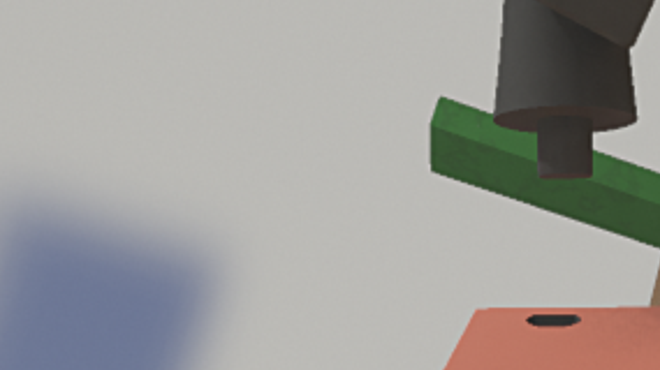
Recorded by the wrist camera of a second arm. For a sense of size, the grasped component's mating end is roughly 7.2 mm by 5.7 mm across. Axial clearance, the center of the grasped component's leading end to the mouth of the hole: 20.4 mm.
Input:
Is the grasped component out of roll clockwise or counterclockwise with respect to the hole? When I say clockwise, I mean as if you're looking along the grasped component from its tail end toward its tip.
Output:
clockwise

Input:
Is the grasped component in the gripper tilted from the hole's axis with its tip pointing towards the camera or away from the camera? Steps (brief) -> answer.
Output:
If it were straight, the grasped component would be seen about 84° from end-on
It's seen about 97° from end-on
Its tail end leans 97 - 84 = 13° away from the camera, so its tip points towards the camera
Answer: towards

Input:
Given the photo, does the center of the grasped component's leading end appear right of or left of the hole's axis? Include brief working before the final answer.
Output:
Tip at [565, 177], hole at [553, 319]
Gap along the axis ≈ 20.4 mm
Pushed straight in, it lands at [568, 327]
Its miss has a component of 14.8 px right
Scale that way ≈ 6.91 px/mm
Offset = 14.8 / 6.91 = 2.1 mm
Answer: right
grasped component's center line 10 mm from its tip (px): [564, 95]
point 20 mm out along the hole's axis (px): [549, 177]
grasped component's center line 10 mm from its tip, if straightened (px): [563, 93]
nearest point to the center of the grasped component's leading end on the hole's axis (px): [549, 174]
